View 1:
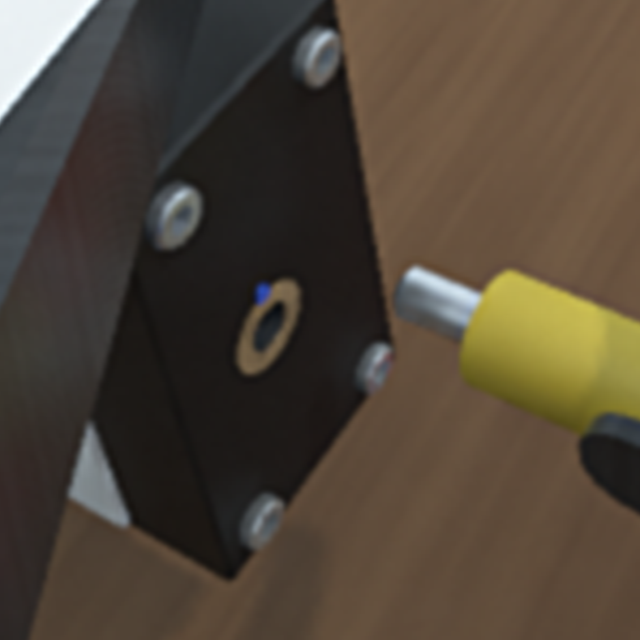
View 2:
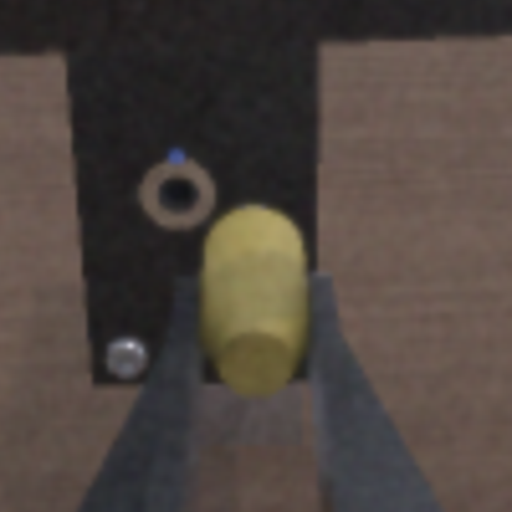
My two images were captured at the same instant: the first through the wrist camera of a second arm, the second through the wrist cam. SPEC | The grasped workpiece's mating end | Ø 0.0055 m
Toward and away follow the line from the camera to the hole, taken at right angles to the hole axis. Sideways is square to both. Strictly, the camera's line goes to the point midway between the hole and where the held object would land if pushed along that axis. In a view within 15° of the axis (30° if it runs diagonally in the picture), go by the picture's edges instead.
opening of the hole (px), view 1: (269, 326)
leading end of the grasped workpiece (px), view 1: (402, 290)
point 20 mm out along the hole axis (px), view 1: (429, 407)
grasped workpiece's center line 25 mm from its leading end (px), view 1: (611, 379)
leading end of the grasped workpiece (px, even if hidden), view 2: (252, 220)
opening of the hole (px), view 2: (178, 194)
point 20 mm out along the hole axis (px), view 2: (171, 260)
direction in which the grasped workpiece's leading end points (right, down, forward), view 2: [-0.01, -0.43, 0.90]
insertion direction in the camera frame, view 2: [-0.01, -0.48, 0.88]
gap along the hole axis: 10 mm
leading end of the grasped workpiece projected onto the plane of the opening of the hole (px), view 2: (252, 189)
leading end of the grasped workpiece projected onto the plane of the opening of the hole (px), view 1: (324, 253)

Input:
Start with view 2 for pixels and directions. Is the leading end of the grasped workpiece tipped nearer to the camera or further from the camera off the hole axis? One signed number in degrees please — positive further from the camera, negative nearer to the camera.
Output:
3

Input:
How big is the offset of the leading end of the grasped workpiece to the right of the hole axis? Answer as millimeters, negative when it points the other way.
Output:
10

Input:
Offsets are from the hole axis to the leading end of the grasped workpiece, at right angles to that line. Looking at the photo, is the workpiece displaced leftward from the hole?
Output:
No

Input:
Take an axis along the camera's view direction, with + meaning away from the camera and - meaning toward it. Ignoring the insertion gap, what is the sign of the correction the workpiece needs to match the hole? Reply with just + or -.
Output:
+

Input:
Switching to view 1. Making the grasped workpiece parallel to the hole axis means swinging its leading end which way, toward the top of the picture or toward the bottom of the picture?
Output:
up
